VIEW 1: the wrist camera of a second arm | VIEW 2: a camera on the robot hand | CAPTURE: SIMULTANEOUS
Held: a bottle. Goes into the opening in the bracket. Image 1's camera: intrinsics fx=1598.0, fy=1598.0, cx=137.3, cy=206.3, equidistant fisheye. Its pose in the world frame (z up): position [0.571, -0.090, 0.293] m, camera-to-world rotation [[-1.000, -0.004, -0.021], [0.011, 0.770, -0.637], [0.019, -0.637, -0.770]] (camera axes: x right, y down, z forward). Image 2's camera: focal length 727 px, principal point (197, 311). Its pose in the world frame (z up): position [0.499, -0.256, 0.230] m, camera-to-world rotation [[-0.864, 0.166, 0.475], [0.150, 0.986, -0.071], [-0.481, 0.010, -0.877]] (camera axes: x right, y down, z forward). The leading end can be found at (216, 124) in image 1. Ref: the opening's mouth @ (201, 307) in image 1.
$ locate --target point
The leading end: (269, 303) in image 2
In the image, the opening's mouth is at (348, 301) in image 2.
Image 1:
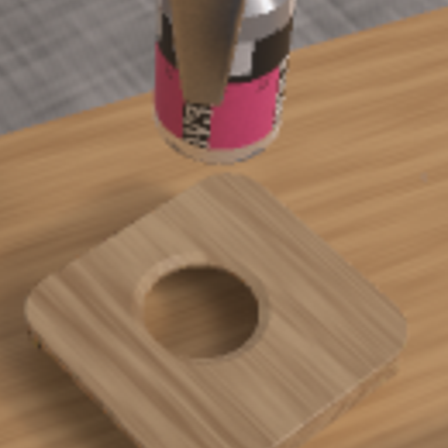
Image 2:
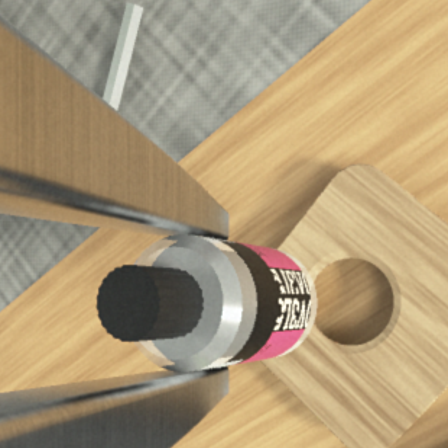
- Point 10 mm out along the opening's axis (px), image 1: (203, 274)
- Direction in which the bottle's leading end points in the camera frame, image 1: [-0.02, 0.64, 0.77]
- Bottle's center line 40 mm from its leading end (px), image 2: (158, 303)
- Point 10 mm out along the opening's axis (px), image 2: (336, 301)
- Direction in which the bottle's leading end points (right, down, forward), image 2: [0.48, -0.01, 0.88]
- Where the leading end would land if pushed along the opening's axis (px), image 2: (348, 303)
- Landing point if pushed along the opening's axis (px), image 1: (201, 308)
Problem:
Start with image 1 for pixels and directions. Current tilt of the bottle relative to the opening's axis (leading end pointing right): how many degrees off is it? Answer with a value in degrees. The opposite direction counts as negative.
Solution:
0.0
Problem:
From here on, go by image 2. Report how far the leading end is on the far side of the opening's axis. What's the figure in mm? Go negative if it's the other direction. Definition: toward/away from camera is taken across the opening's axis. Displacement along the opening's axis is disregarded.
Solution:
0.0
